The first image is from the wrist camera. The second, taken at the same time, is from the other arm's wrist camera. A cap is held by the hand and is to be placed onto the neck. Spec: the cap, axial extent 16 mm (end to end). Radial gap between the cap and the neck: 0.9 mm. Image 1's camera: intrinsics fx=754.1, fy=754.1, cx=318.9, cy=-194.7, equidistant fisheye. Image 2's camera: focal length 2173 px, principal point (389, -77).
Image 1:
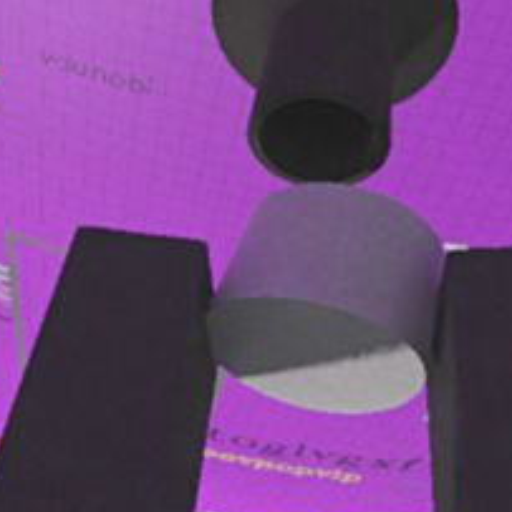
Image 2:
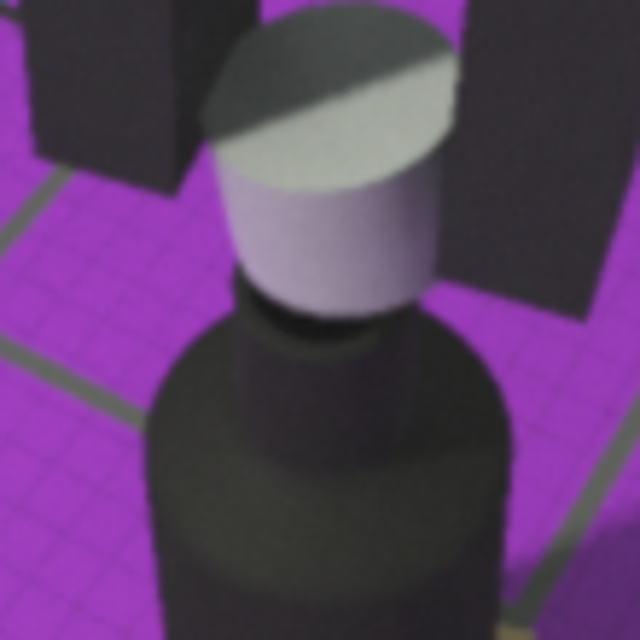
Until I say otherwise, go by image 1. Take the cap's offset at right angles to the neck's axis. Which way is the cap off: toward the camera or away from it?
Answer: Away from the camera, 2.9 mm.

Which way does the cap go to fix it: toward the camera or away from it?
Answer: Toward the camera, 2.9 mm.

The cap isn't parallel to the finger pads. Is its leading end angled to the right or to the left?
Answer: right

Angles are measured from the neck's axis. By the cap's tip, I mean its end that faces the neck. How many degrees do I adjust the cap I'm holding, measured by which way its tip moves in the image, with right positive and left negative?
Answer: -9°

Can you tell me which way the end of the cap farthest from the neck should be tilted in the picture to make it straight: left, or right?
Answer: Right
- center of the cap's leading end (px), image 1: (344, 249)
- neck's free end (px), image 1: (318, 143)
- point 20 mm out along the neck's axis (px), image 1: (301, 265)
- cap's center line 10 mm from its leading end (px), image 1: (324, 316)
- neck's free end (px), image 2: (326, 277)
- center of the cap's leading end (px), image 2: (359, 216)
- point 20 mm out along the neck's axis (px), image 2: (324, 142)
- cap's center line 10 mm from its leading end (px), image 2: (342, 140)
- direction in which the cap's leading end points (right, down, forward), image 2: [0.13, 0.75, 0.64]
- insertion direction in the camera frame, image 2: [-0.01, 0.72, 0.69]
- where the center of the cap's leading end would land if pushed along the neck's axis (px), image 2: (358, 314)
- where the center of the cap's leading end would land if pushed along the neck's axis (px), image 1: (351, 161)
